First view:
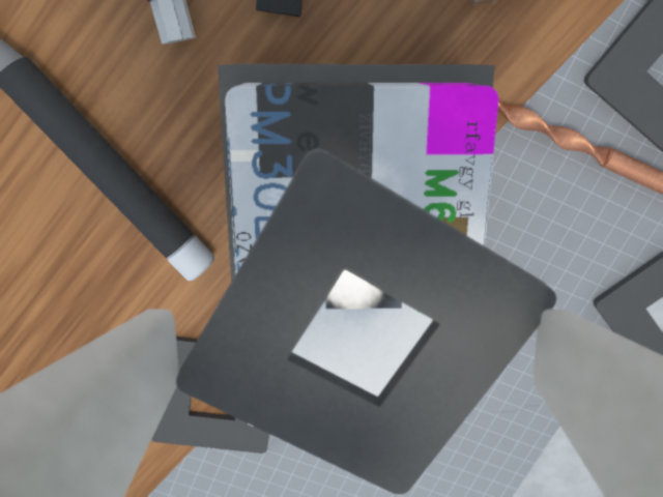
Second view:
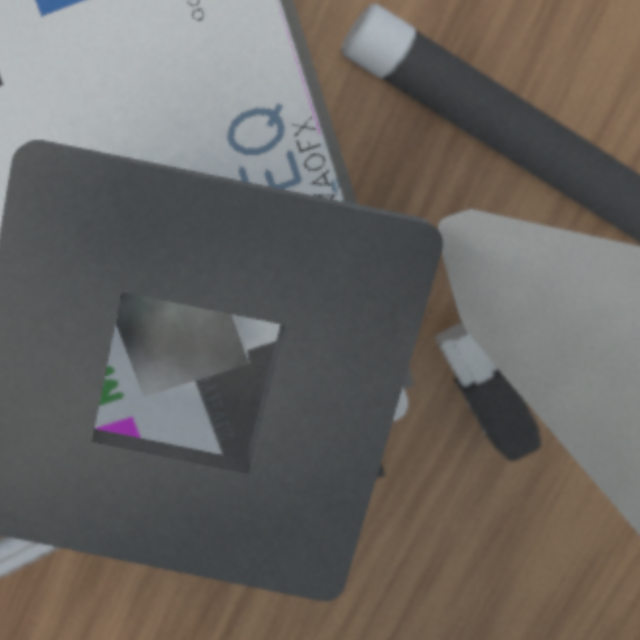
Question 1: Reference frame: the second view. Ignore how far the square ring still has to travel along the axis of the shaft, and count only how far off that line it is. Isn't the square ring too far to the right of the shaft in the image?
Yes

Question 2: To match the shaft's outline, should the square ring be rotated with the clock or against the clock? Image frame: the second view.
against

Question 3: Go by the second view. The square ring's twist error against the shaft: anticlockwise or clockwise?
The twist error is clockwise.

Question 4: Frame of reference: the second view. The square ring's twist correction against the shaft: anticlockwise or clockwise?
The twist correction is anticlockwise.

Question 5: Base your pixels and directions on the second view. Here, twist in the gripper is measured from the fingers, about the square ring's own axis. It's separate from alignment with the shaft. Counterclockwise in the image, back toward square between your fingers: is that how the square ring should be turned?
Yes

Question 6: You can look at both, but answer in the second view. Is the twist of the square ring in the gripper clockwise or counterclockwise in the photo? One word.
clockwise

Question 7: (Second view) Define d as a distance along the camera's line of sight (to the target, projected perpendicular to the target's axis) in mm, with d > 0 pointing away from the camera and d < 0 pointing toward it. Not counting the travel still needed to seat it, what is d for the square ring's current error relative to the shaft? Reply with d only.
-3.5

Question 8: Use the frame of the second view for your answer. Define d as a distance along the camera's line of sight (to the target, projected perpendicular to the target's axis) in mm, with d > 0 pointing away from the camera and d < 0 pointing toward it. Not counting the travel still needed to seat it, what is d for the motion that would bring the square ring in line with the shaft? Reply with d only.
3.5

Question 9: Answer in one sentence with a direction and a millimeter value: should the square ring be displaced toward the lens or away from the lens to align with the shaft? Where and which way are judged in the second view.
It should be displaced 3.5 mm away from the lens.
